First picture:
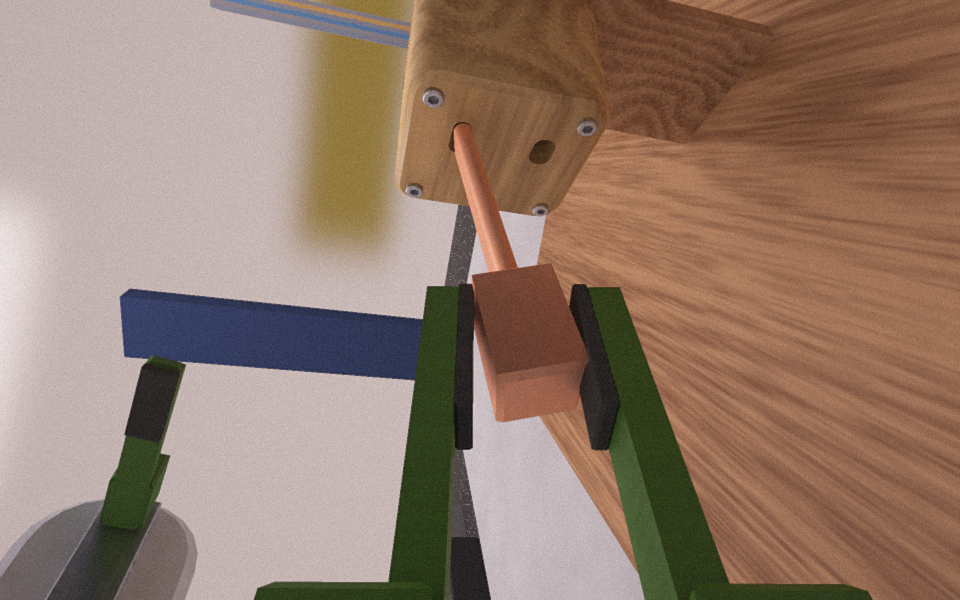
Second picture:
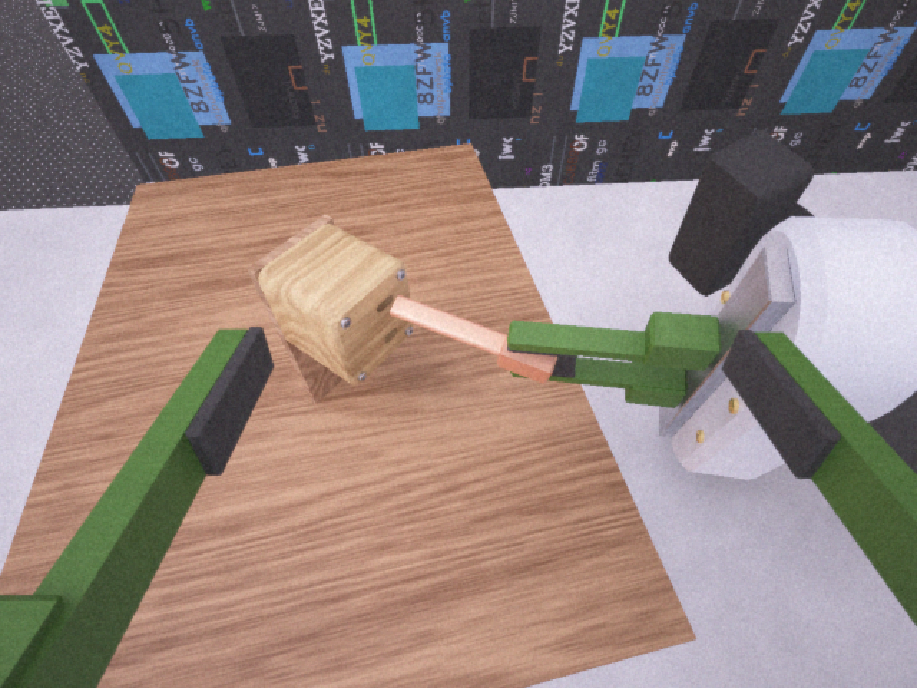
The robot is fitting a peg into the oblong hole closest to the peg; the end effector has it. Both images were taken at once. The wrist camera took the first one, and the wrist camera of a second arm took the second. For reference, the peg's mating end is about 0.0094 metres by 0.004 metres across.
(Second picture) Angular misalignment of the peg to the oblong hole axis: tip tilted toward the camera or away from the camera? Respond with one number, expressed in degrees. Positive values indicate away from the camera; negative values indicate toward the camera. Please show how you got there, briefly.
If it were straight, the peg would be seen about 59° from end-on
It's seen about 74° from end-on
Its rear end leans 74 - 59 = 15° away from the camera, so its tip points toward the camera
So: -15
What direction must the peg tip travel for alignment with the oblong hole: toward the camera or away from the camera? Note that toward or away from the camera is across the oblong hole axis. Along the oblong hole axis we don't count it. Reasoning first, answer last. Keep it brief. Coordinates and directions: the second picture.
The second picture: tip at (394, 304), oblong hole at (385, 303)
The first picture: tip at (463, 142), oblong hole at (460, 137)
Let g be the gap along the axis, d the offset away from the second picture's camera, and s the offset downward in the second picture
s ≈ -1.6 mm
In the second picture it looks 3.5 mm out along the axis: 0.85 g + 0.53 d = 3.5
In the first picture it looks 0.7 mm across the axis (right is positive): 0.93 d + 0.36 s = 0.7
Solving: g = 3.3 mm, d = 1.4 mm
So: Toward
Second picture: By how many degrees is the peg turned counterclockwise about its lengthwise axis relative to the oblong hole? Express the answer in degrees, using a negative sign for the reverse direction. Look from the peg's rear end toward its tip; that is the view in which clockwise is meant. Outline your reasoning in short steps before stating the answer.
Across its tip, its midline runs from (389, 314) to (399, 295)
Matched to the oblong hole, that would run from (389, 312) to (399, 296)
So it's rolled about 13° counterclockwise
So: 13
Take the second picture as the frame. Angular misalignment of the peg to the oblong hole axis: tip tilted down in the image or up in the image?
Down
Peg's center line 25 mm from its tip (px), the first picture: (484, 211)
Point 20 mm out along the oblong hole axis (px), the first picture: (458, 206)
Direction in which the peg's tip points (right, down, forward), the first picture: [-0.18, -0.74, 0.64]
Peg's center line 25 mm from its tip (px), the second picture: (452, 326)
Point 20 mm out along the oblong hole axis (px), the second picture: (423, 326)
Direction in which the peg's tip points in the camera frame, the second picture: [-0.93, -0.35, 0.12]
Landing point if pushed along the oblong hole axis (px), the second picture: (388, 301)
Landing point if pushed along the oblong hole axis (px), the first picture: (463, 131)
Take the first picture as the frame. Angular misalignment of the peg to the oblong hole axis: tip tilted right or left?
Left
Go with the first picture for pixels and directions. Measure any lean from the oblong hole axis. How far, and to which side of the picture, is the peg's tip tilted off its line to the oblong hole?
10° to the left
